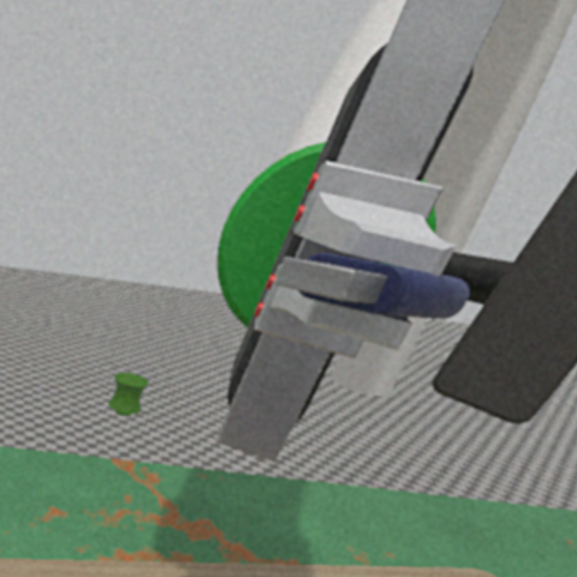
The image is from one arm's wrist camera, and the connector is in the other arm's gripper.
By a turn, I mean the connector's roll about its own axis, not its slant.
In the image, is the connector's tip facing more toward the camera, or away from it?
toward

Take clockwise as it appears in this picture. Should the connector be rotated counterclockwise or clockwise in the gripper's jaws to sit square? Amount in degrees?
4 degrees clockwise

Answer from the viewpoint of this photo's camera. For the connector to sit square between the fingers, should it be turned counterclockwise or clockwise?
clockwise

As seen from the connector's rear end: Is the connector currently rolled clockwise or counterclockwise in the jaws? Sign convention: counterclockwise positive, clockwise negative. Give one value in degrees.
-4

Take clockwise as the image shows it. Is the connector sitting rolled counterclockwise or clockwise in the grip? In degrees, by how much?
4 degrees counterclockwise
